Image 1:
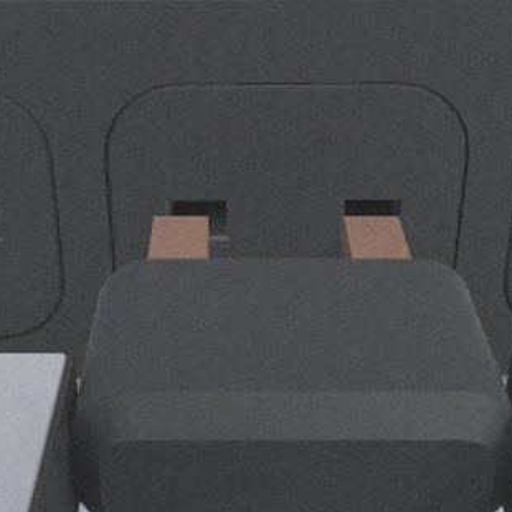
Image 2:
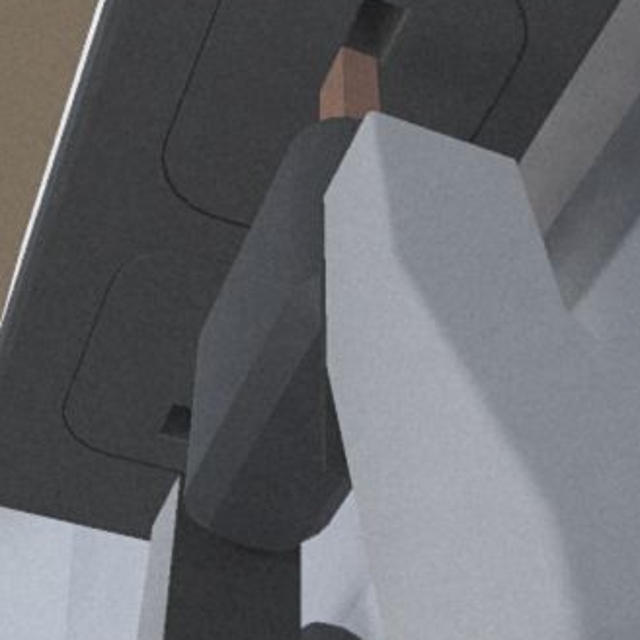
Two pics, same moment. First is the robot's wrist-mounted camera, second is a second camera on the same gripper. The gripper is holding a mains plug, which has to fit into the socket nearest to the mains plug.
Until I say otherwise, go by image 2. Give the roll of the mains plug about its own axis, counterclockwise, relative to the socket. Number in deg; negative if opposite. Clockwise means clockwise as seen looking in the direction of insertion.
0

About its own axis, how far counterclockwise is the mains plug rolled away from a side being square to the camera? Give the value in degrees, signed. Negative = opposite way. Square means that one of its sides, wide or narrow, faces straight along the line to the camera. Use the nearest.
-22

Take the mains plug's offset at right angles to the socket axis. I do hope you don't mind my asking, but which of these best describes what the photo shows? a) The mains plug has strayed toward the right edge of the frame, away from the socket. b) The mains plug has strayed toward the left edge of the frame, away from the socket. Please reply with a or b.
b

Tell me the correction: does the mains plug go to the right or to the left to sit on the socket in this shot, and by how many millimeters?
To the right, 3.4 millimeters

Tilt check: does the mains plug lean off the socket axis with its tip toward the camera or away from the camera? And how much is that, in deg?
0 deg

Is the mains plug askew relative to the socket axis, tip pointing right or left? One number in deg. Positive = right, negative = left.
0

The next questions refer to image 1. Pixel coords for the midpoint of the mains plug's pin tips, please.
[275, 230]

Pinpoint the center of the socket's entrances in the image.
[285, 219]

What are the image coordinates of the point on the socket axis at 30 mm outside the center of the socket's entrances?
[298, 351]

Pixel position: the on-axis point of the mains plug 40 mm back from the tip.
[293, 446]

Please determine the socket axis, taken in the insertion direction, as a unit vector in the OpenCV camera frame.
[0.00, -0.51, 0.86]

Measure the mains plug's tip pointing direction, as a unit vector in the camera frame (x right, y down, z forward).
[0.00, -0.51, 0.86]

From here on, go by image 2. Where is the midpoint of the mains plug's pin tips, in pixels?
[309, 149]

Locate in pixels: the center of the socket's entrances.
[337, 104]

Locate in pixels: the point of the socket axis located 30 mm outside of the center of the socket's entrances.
[342, 266]

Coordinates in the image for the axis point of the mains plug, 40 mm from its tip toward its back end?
[309, 403]

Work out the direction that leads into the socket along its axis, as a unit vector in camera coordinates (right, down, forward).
[0.00, -0.66, 0.75]

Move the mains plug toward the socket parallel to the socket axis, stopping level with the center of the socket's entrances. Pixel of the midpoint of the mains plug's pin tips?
[309, 106]

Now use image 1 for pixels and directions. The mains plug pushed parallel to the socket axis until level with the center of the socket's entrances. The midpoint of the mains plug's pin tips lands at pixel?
[273, 198]

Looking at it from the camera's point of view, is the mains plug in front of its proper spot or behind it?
front

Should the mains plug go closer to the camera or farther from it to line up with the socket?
Farther

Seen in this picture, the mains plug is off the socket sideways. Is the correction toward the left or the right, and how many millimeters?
Toward the right, 1.3 mm

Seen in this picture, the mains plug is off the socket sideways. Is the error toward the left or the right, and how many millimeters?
Toward the left, 1.3 mm
